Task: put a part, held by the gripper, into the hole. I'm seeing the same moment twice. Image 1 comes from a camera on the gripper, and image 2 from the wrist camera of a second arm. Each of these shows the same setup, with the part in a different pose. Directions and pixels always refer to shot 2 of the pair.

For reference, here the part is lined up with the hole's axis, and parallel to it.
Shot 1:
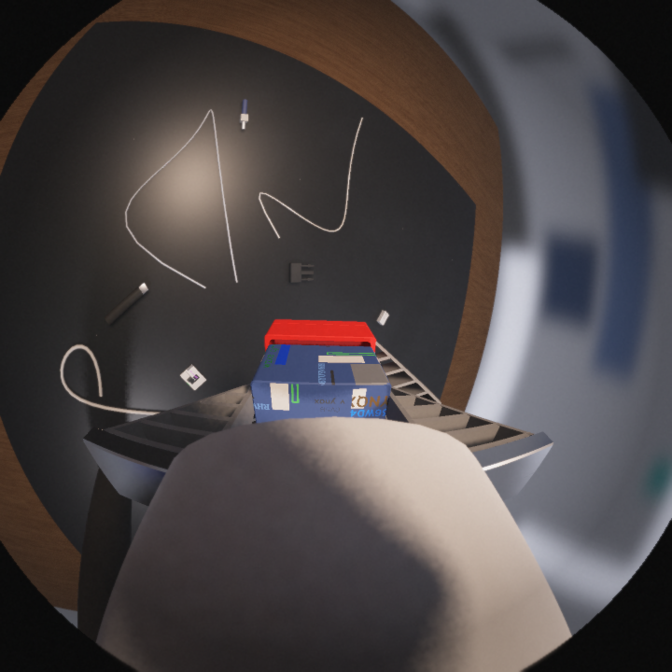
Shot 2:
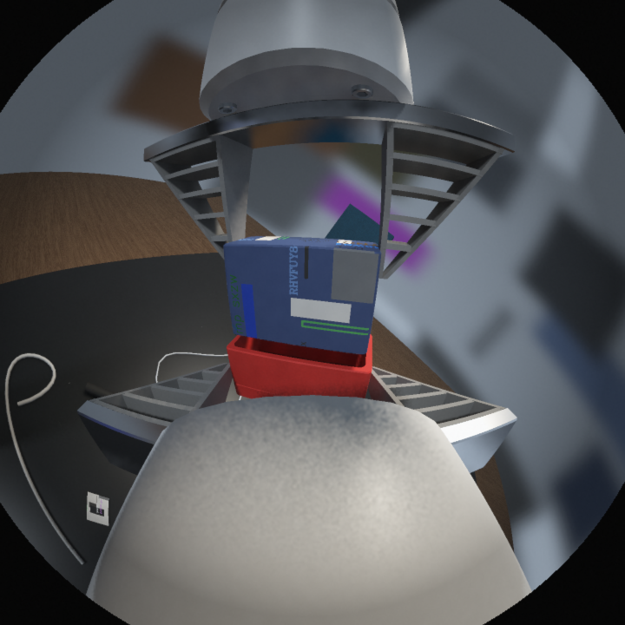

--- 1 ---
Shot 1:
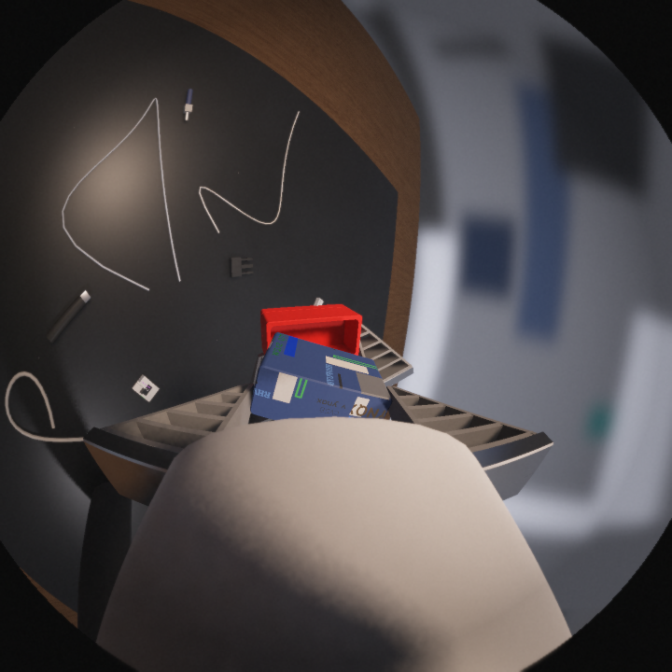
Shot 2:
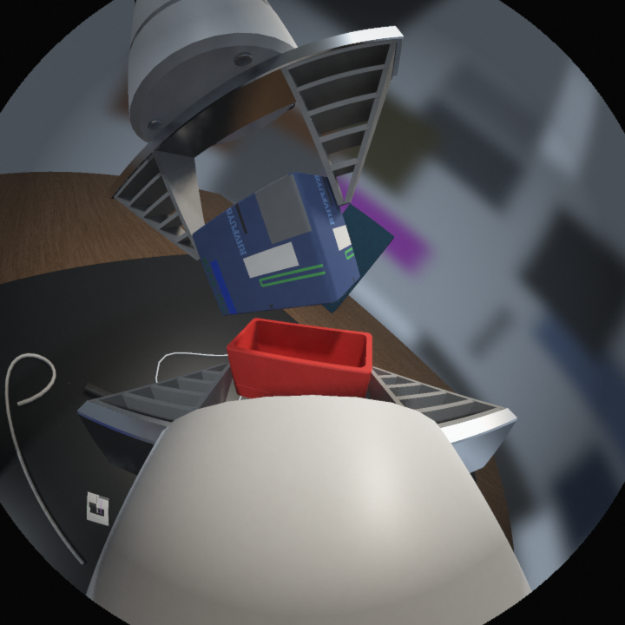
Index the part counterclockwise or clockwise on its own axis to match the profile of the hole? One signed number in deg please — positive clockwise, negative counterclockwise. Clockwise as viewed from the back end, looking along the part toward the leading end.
-16
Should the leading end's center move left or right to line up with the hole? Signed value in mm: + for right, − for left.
6
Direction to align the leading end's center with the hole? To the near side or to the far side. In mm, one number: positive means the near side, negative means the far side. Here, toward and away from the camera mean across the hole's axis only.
-2
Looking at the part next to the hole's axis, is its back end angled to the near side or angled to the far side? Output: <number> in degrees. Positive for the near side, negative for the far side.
-7

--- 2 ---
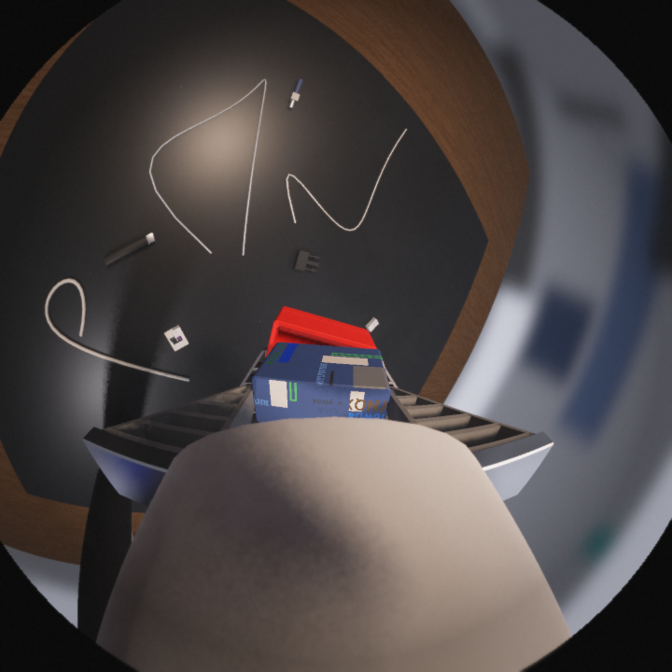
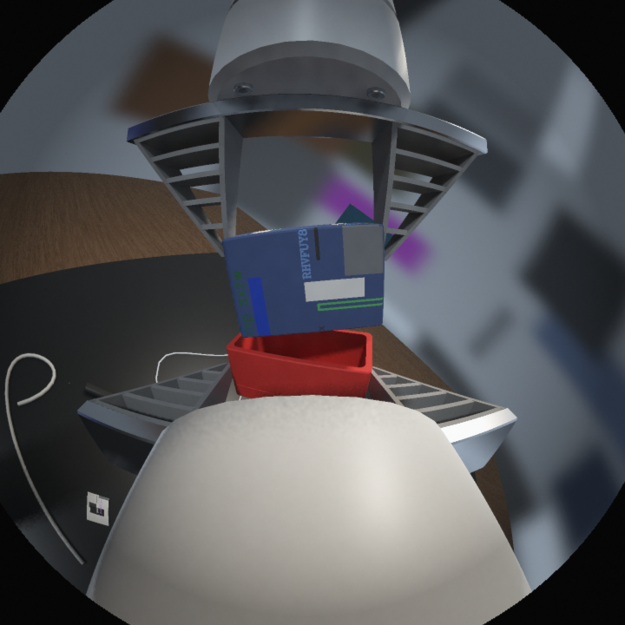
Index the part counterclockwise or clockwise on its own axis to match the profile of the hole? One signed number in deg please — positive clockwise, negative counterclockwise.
15
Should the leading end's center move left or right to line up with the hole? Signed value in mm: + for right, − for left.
-3
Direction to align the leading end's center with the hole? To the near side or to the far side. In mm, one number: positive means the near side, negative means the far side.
1
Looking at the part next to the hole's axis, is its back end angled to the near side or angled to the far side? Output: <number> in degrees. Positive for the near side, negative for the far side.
-2

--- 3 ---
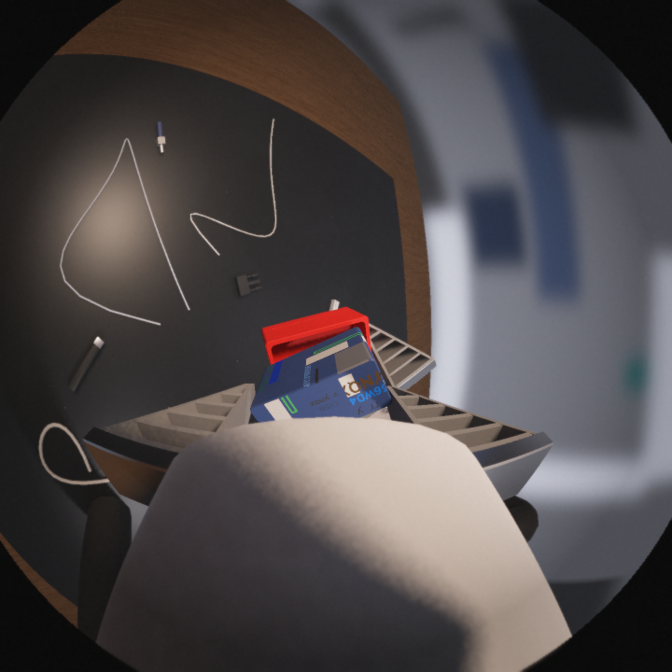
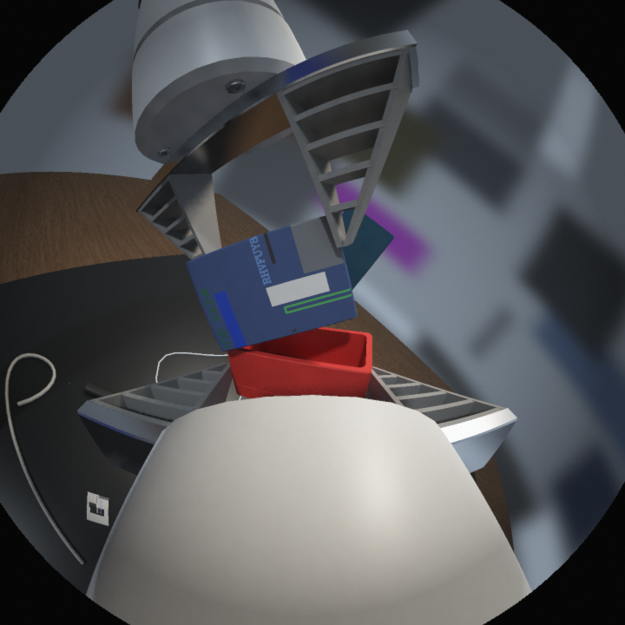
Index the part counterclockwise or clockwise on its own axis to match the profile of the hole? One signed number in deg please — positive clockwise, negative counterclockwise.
16
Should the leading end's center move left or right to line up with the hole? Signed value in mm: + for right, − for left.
5
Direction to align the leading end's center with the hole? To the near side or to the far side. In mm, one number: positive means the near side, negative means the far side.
-1
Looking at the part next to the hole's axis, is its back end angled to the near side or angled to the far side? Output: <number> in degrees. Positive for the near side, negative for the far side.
-6

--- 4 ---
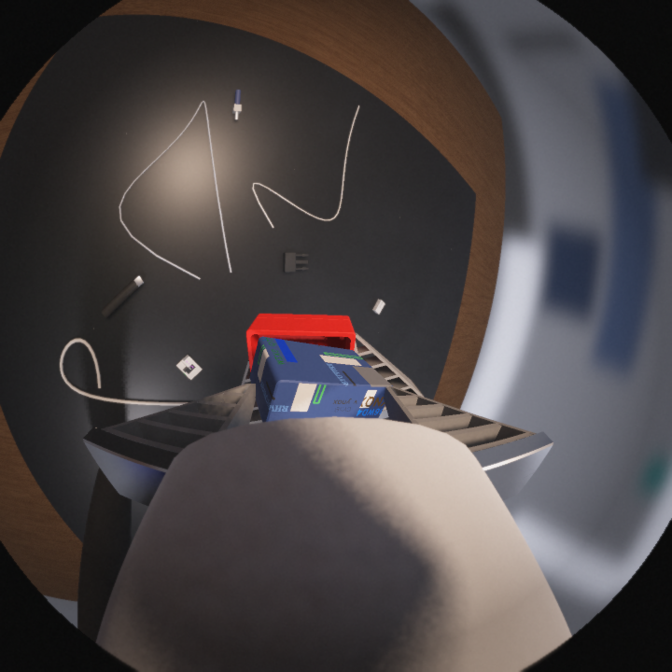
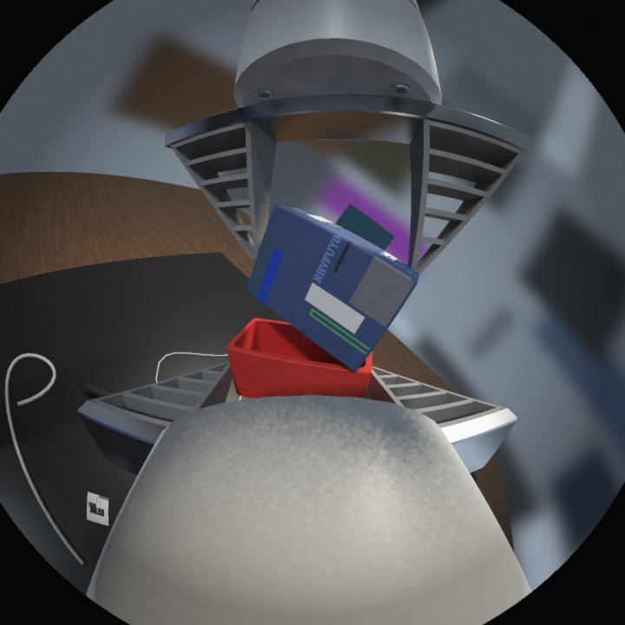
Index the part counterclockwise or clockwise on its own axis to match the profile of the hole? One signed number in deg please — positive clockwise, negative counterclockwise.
-17
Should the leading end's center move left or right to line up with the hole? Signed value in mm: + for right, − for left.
-3
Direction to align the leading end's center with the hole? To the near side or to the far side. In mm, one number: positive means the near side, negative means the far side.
0
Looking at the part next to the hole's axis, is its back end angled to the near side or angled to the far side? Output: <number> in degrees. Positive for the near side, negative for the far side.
6

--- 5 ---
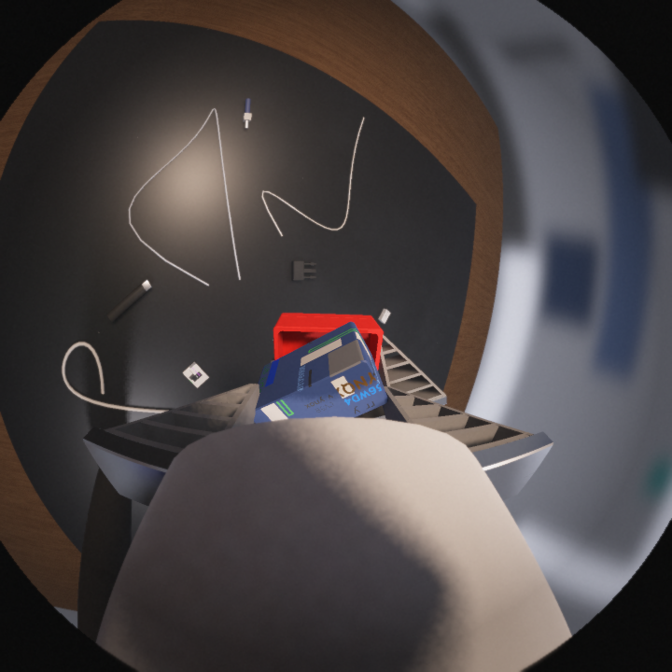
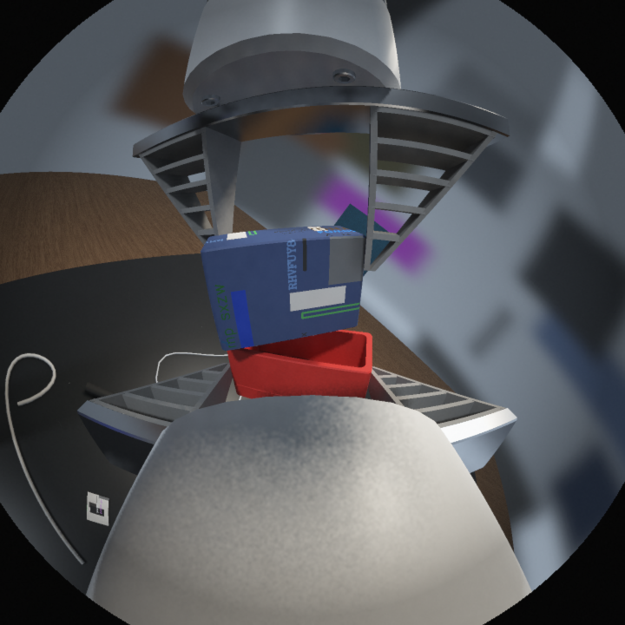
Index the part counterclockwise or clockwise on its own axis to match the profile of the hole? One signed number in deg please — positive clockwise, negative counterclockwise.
32
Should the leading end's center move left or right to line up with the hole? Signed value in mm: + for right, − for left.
5
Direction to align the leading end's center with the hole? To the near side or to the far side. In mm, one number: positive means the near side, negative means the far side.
0
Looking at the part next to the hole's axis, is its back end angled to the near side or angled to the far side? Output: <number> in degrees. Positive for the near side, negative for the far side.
5
